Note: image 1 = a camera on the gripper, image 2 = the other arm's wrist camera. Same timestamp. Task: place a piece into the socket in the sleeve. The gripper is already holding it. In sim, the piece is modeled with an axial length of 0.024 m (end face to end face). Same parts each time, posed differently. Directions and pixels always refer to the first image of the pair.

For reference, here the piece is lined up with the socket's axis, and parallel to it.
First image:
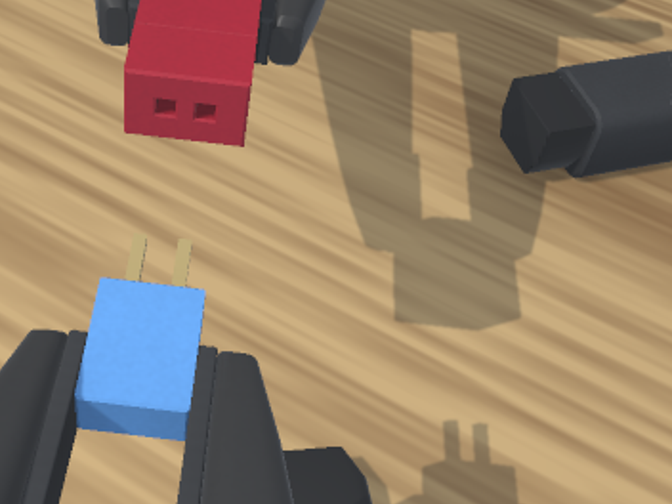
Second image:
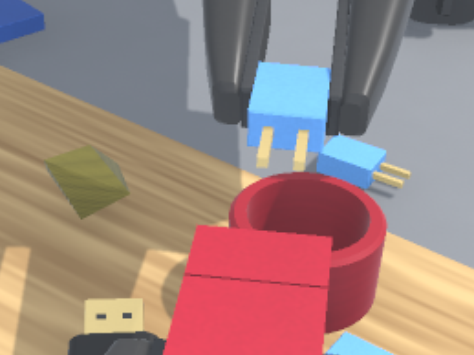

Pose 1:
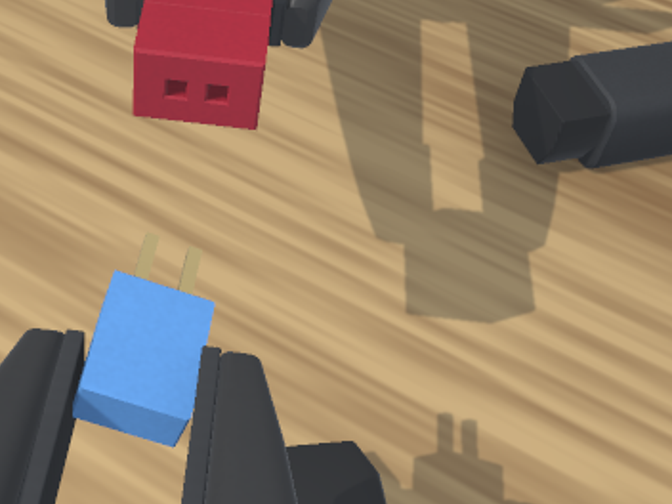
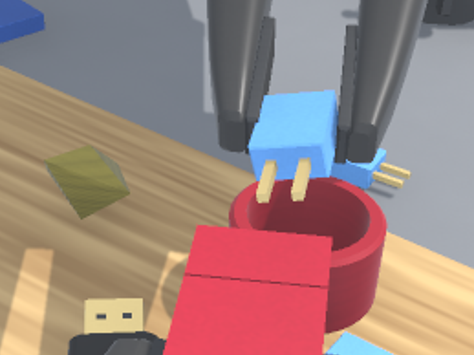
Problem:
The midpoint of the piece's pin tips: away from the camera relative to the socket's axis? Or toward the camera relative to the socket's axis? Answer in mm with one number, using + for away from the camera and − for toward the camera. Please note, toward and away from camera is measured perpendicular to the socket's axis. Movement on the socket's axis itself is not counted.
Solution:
4.7

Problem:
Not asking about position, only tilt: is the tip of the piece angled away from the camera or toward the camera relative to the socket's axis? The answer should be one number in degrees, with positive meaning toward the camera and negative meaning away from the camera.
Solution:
-1.6

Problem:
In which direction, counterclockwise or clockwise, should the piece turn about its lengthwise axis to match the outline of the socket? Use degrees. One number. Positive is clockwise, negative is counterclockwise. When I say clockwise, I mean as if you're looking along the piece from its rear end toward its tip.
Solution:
-12.9

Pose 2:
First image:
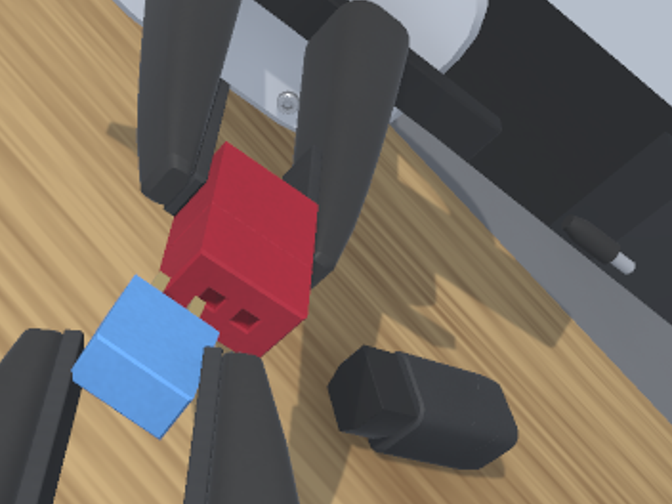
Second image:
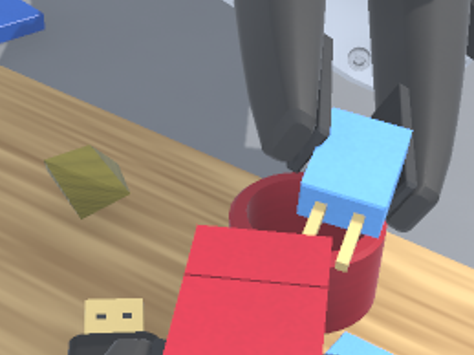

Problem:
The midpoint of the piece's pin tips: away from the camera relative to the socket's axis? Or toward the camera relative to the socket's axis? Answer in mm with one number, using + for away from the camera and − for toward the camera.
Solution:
-3.0

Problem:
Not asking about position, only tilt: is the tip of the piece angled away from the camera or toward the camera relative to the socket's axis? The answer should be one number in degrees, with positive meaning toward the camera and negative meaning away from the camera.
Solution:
-16.1

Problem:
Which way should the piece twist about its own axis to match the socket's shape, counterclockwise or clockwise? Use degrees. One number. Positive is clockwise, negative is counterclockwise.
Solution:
4.6

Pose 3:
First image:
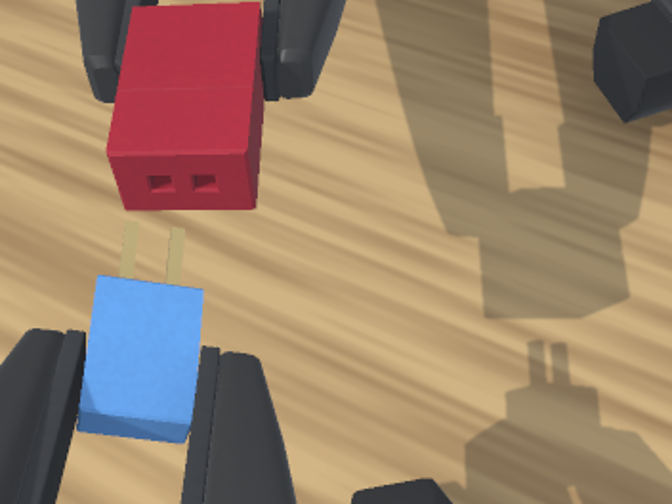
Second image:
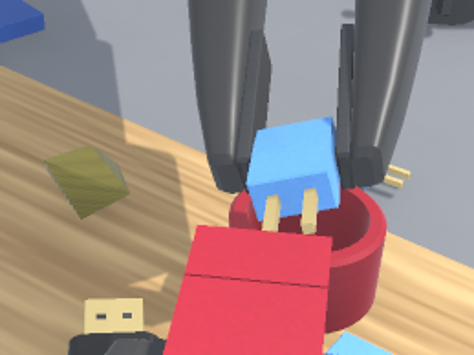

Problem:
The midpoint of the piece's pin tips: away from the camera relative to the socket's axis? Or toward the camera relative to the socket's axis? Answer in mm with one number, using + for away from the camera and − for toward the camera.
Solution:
0.3

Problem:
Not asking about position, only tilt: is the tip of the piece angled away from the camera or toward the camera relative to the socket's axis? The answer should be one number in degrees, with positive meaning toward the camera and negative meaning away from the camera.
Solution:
2.7

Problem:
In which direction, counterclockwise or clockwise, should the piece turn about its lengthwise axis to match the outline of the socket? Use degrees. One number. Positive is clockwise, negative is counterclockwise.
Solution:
-17.2
